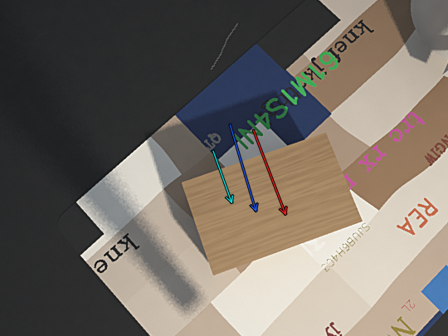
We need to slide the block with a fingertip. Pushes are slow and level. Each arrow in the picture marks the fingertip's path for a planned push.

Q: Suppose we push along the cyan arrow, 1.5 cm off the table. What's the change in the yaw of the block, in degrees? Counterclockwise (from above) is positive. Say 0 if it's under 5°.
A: 25

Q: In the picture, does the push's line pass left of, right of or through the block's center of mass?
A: Left of it

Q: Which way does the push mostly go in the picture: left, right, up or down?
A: down
